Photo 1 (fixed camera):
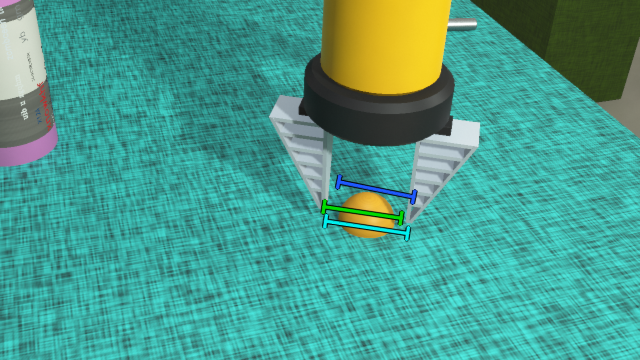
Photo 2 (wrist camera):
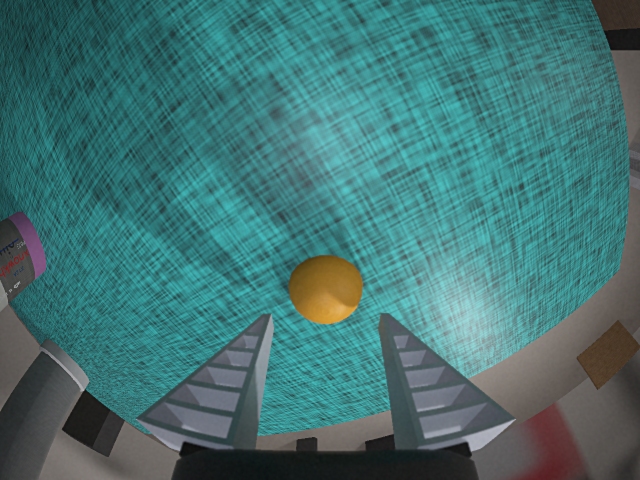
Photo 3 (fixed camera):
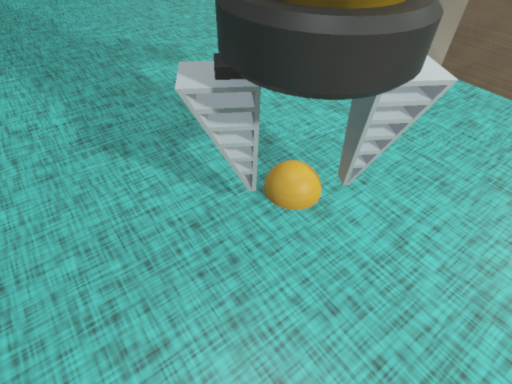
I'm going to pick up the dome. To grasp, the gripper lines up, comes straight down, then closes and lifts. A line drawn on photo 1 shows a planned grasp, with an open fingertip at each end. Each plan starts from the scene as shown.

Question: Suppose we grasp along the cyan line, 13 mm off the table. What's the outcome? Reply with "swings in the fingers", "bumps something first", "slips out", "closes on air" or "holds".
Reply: closes on air

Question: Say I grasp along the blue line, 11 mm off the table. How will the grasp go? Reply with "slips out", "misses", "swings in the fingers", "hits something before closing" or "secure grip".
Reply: misses
